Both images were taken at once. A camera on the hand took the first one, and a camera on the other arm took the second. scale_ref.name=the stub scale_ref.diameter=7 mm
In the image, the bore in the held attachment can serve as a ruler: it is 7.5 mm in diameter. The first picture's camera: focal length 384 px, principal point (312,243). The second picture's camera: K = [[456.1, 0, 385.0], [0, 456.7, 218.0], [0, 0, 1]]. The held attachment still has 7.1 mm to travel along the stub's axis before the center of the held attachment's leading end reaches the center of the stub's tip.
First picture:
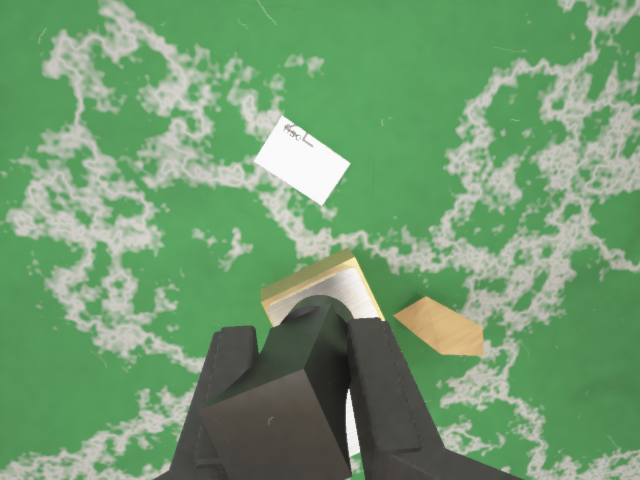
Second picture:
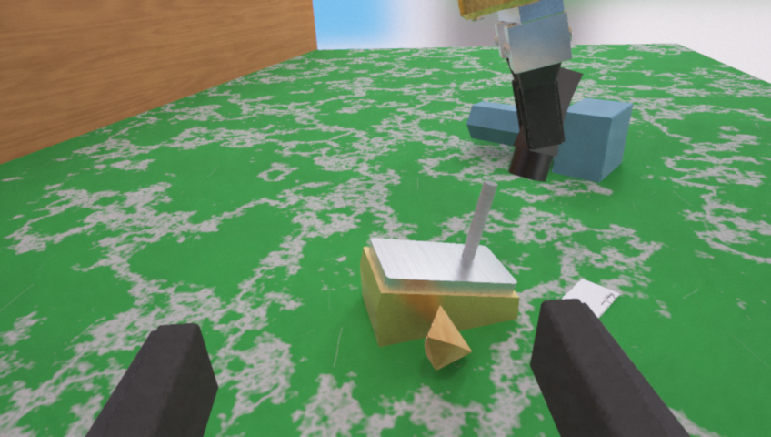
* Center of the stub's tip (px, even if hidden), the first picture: (325,377)
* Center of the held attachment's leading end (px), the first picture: (320,329)
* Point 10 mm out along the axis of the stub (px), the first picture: (326,393)
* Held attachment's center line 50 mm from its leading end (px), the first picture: (274,439)
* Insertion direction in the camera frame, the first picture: [-0.01, -0.06, 1.00]
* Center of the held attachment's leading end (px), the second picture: (526,176)
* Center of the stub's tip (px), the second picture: (490,183)
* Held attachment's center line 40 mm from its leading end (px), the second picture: (551,93)
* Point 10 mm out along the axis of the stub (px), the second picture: (496,163)
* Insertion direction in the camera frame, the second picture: [-0.20, 0.90, 0.40]
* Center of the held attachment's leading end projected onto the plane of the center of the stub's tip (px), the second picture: (522,190)
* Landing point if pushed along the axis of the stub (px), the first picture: (320,322)

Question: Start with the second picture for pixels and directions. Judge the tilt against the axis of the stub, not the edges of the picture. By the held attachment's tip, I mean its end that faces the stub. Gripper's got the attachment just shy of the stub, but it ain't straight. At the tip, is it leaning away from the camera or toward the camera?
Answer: Toward

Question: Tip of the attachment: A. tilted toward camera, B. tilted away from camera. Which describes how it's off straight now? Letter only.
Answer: A

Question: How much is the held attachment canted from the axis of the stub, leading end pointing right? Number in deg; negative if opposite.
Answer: +1.6

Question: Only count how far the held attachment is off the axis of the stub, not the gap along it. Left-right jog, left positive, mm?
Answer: 15.3 mm

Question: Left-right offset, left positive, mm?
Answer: -15.3 mm

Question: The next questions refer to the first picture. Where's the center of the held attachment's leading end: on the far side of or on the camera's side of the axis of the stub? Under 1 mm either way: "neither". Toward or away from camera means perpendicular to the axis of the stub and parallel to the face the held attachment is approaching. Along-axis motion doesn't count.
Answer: Camera's side
